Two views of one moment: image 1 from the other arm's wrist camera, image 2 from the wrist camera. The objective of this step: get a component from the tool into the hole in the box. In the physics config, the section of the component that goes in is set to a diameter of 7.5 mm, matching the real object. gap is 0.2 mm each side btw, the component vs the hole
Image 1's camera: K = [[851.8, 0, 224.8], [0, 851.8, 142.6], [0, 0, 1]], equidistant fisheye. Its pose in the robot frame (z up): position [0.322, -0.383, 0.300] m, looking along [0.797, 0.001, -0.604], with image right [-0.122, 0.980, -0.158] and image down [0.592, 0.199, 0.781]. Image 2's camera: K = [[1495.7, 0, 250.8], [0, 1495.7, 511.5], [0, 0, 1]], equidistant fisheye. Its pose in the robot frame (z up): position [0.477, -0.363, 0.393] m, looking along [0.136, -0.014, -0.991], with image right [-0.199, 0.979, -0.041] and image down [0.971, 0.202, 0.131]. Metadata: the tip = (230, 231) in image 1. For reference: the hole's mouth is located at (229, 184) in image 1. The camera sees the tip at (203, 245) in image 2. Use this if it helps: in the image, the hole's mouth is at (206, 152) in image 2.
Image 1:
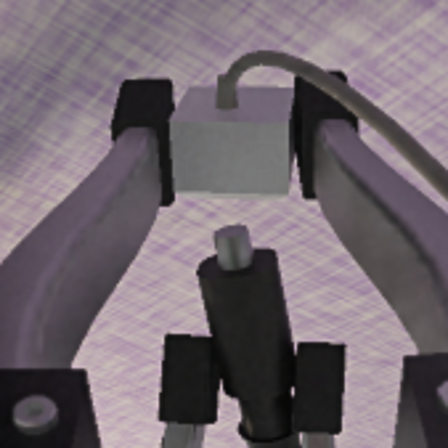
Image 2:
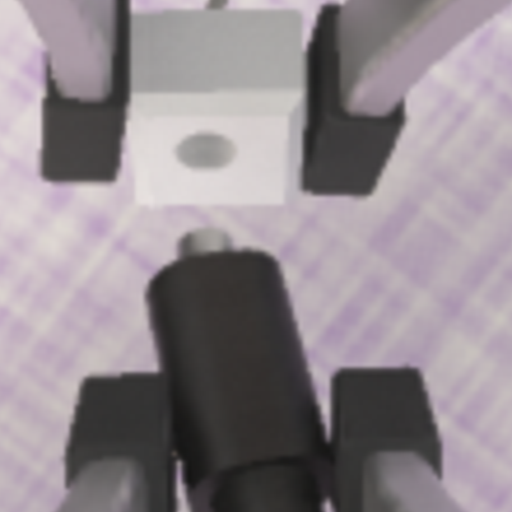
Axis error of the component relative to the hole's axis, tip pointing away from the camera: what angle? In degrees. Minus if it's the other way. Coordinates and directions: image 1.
6
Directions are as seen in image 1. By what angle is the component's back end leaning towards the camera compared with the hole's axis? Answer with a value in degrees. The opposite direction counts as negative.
6
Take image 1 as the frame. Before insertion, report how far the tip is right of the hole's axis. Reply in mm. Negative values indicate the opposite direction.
0
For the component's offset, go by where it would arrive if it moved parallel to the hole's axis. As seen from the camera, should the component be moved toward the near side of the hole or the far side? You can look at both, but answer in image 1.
near
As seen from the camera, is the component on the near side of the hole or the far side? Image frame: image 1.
far
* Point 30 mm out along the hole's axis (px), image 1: (232, 315)
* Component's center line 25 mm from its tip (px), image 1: (252, 337)
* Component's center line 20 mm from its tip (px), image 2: (235, 377)
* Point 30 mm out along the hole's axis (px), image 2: (208, 358)
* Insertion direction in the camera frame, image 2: [-0.02, -0.91, 0.41]
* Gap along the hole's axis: 12 mm
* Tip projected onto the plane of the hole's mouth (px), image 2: (202, 169)
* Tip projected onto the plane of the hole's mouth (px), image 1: (228, 177)
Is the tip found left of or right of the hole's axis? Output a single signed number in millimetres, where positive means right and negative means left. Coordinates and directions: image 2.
0
